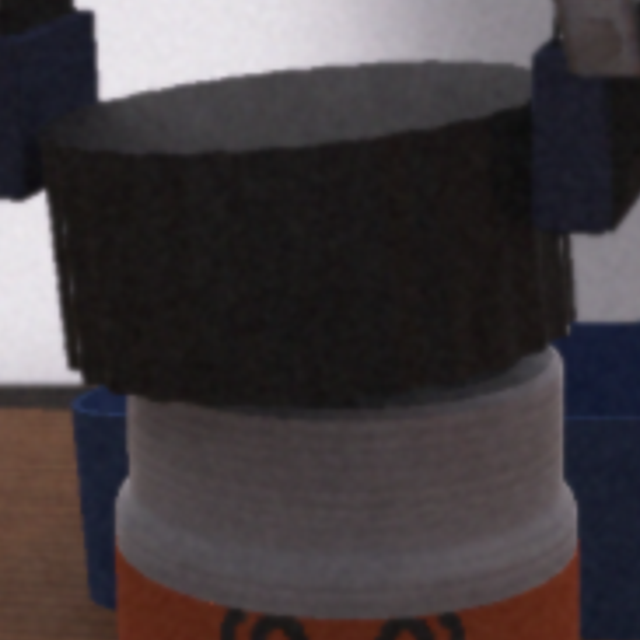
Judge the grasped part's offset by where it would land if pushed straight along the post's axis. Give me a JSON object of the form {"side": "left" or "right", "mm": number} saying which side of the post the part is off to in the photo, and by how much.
{"side": "left", "mm": 2.5}
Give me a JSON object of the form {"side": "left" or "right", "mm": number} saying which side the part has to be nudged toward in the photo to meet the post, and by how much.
{"side": "right", "mm": 2.5}
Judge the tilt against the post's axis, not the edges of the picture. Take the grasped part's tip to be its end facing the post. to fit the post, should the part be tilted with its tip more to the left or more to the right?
left
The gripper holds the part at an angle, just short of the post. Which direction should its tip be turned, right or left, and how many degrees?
Left, 5 degrees
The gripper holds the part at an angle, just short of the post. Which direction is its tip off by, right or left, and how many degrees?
Right, 5 degrees
